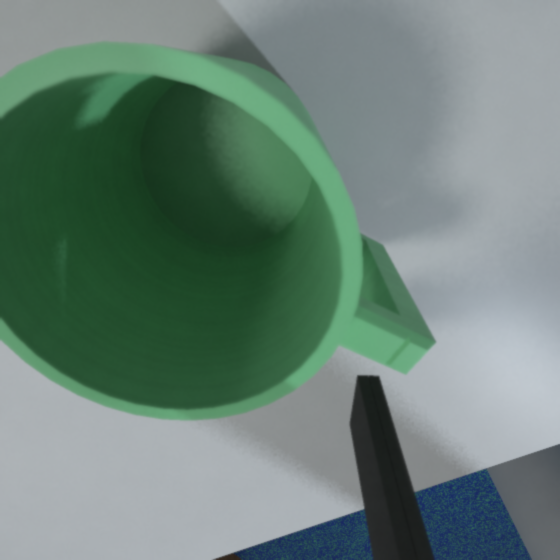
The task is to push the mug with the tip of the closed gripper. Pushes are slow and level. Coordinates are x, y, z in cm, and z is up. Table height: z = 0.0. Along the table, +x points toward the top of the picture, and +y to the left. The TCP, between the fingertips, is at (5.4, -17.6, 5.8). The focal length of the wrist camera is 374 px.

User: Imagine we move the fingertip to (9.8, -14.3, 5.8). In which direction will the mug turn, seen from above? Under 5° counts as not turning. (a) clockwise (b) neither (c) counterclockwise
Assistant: b

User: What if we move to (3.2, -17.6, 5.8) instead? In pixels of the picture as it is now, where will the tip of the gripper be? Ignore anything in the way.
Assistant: (356, 440)

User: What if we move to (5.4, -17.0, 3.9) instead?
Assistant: (339, 361)
